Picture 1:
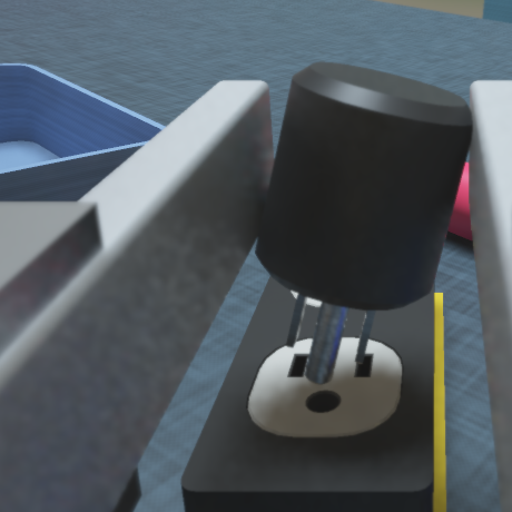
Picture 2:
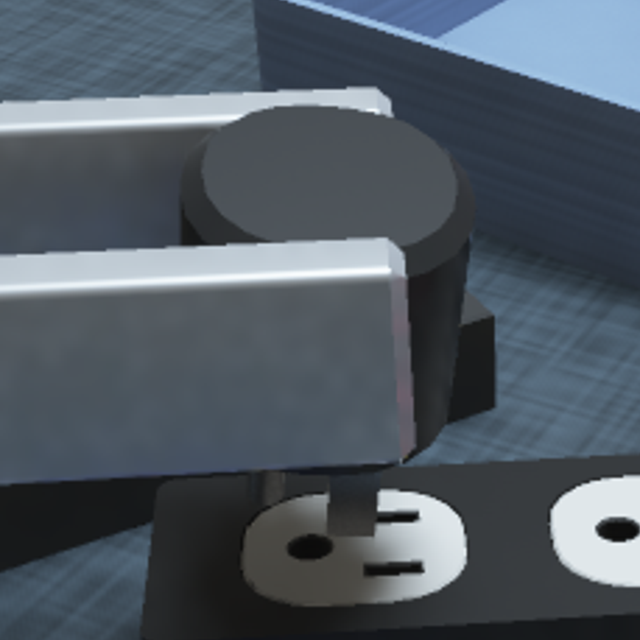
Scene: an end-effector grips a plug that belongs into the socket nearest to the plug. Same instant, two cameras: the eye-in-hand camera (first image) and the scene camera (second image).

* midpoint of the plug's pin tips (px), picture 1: (322, 361)
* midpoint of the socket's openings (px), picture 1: (327, 381)
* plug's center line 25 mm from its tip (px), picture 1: (353, 231)
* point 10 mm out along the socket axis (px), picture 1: (325, 334)
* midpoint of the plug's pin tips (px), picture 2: (310, 497)
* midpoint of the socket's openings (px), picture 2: (354, 544)
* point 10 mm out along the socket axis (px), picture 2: (348, 480)
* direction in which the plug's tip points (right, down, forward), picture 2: [-0.14, 0.63, 0.77]
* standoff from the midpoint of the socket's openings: 7.9 mm
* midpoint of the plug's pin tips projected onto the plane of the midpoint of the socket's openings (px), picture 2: (315, 547)
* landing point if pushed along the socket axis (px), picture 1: (324, 399)
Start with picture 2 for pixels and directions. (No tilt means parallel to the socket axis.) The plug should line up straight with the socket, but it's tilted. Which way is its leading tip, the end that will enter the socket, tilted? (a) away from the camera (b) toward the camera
a
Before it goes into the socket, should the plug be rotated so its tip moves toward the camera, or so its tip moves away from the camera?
It should be rotated so its tip moves toward the camera.
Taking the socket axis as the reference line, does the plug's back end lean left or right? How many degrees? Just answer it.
7° right
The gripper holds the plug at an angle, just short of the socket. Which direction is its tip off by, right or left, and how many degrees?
Left, 7 degrees
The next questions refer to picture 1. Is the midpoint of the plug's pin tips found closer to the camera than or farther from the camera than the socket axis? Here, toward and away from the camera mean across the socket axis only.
closer
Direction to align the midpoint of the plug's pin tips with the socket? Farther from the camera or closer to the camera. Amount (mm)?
5.2 mm farther
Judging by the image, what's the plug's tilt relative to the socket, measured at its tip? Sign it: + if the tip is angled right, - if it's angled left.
-15°
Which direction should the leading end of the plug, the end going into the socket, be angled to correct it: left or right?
right
